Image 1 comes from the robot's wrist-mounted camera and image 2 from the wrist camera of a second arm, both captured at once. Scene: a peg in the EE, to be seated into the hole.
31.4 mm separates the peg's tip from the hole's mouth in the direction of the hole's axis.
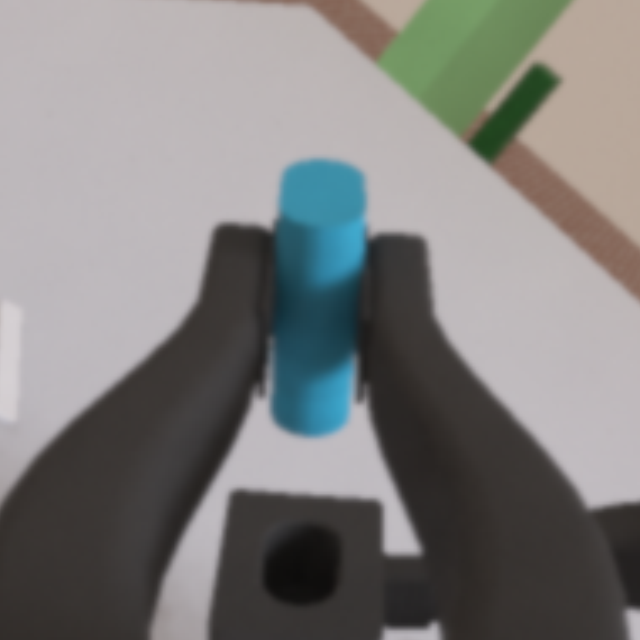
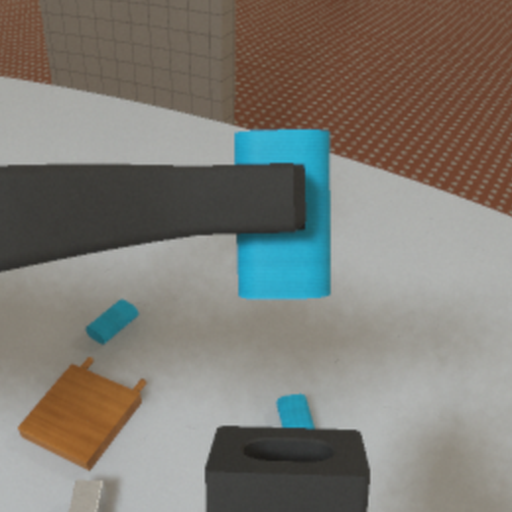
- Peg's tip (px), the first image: (310, 396)
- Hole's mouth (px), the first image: (301, 560)
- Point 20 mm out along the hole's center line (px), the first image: (308, 456)
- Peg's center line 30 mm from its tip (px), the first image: (322, 195)
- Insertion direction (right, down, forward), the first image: [-0.07, 0.94, 0.33]
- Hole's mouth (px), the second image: (288, 449)
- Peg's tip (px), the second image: (284, 294)
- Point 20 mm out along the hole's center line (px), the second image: (291, 353)
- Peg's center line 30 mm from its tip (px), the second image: (281, 135)
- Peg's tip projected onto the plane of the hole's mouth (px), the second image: (280, 448)
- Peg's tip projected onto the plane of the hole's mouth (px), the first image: (299, 567)
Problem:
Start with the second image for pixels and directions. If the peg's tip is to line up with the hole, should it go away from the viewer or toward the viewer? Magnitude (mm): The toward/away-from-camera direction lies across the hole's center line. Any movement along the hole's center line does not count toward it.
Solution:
Toward, 0.2 mm
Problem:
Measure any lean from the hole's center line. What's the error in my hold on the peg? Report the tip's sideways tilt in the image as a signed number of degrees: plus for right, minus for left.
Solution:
3°
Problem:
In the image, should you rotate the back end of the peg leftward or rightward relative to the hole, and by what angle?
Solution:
Rightward, 3°
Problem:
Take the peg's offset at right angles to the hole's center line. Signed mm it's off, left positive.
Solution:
1.6 mm
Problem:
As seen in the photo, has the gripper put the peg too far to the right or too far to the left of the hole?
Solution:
It has put it too far to the left.
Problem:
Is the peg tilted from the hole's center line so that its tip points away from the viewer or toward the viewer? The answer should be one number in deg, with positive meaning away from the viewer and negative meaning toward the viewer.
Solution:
0
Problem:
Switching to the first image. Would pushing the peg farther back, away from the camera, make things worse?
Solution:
No
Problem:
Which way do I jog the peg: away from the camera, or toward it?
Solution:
away
